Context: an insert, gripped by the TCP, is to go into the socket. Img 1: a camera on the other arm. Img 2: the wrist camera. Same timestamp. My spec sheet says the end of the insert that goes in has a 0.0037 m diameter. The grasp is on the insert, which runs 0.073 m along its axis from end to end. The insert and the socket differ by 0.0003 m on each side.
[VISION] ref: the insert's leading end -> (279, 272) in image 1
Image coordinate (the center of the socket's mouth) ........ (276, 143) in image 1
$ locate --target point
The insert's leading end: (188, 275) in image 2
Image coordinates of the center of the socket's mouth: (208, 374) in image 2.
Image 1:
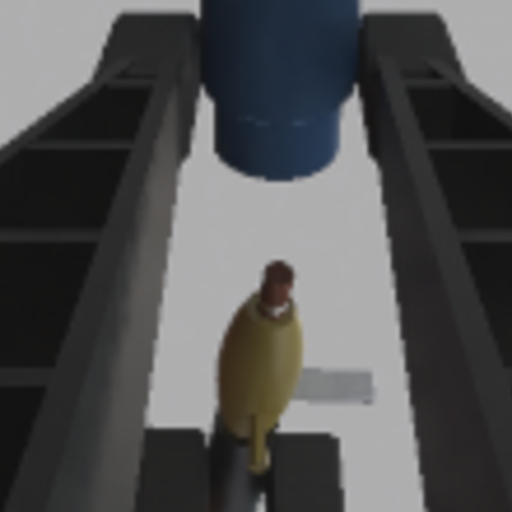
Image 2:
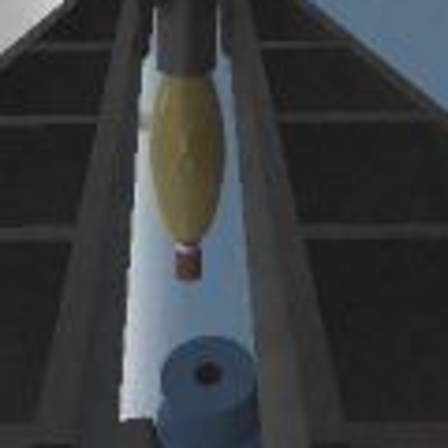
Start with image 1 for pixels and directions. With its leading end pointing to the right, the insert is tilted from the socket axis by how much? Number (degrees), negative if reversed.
7

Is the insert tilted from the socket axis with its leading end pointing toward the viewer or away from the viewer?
Toward

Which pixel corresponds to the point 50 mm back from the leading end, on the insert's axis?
(229, 496)

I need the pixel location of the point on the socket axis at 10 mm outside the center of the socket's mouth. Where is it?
(273, 216)

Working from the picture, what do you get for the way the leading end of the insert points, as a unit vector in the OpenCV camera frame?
[0.14, -0.77, -0.62]

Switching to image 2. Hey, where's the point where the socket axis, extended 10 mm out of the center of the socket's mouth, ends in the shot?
(201, 322)

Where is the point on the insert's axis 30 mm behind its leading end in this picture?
(186, 70)

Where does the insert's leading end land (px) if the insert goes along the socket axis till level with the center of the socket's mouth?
(201, 372)

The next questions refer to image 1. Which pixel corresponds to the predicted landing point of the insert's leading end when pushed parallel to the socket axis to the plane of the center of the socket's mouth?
(284, 141)

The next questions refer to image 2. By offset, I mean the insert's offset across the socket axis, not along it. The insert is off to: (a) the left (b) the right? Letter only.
a

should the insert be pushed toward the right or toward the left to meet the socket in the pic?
toward the right

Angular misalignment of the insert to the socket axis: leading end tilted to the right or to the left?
Left

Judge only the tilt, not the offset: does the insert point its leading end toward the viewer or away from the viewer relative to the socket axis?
Toward

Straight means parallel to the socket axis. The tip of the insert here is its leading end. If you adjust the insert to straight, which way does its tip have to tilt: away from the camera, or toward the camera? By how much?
Away from the camera, 14 degrees
